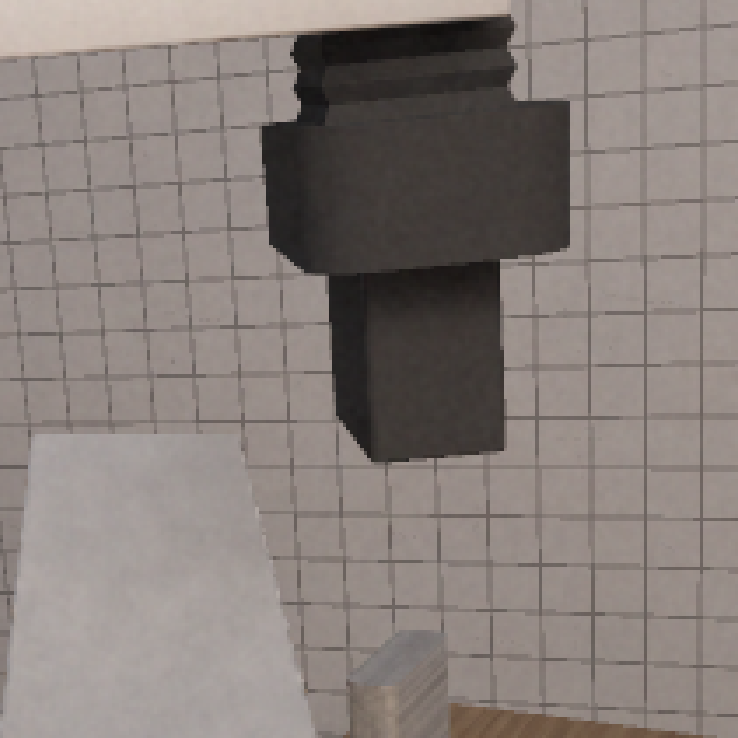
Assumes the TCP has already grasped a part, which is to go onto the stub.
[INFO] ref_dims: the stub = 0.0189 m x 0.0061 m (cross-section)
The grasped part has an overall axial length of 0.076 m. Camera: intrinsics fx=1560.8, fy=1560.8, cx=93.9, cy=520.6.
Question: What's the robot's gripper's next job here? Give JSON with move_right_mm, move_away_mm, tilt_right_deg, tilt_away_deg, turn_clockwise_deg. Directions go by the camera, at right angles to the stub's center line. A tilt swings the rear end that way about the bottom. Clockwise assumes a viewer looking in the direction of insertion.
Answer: {"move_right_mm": -3.0, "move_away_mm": 0.9, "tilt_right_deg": 0, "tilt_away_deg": 0, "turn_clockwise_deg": 31}

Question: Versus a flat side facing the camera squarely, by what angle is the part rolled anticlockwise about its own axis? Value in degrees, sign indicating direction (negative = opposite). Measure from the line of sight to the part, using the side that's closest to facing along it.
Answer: 10.3

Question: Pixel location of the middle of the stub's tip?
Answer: x=397, y=656

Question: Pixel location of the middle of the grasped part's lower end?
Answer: x=414, y=431

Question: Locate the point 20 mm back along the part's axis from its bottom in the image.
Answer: x=405, y=250

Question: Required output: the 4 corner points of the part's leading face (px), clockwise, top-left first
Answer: x=334, y=414, x=451, y=403, x=508, y=451, x=372, y=465

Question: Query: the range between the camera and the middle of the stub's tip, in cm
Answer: 18.5 cm

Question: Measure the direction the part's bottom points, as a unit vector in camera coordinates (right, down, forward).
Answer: [0.10, 0.96, 0.26]

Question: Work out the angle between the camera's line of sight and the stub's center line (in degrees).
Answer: 69.7

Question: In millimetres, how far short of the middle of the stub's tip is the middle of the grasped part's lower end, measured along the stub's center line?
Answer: 26.6 mm

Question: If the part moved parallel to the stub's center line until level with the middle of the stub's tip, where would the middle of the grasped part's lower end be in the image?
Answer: x=424, y=658

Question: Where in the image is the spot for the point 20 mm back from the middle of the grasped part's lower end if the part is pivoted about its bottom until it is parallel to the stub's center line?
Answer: x=407, y=249
